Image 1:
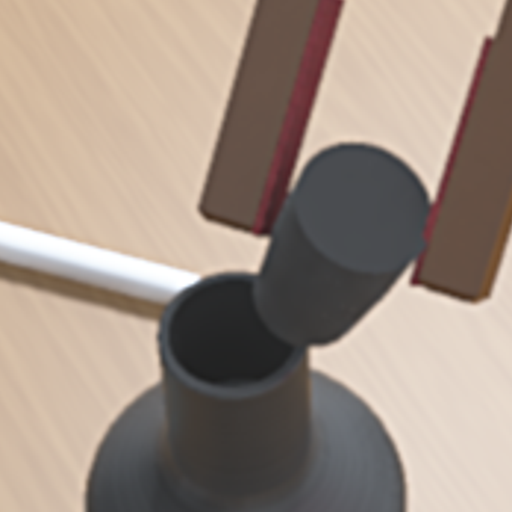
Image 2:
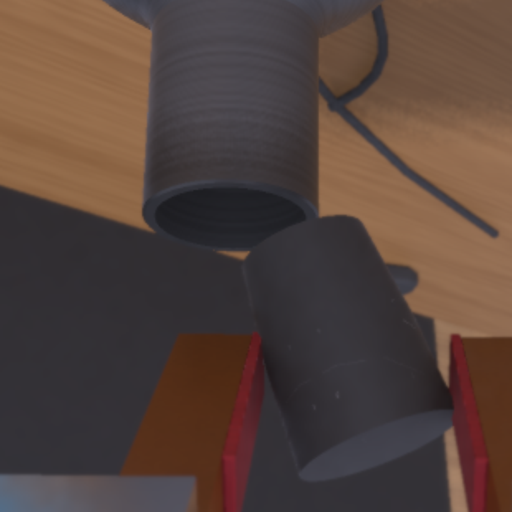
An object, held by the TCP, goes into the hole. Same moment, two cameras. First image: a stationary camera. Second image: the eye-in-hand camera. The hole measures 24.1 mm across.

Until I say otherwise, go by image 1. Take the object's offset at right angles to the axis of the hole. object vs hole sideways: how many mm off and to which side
13.5 mm, right
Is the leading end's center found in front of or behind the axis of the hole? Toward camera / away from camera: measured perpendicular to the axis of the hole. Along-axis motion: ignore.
behind
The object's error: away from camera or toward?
Away from the camera.
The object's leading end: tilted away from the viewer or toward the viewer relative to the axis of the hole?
away
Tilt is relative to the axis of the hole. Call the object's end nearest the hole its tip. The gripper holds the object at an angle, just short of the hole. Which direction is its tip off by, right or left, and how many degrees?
Left, 17.9 degrees
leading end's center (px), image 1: (306, 298)
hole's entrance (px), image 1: (232, 332)
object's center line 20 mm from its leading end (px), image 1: (340, 243)
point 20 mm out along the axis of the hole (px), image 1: (227, 264)
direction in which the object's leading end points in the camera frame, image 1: [-0.22, 0.29, 0.93]
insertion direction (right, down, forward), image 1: [0.09, 0.43, 0.90]
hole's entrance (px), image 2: (231, 219)
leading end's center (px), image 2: (303, 248)
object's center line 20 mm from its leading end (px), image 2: (349, 366)
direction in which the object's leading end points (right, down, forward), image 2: [-0.35, -0.87, 0.34]
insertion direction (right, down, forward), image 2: [-0.01, -0.94, 0.35]
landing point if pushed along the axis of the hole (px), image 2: (303, 201)
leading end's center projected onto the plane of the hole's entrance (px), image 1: (306, 324)
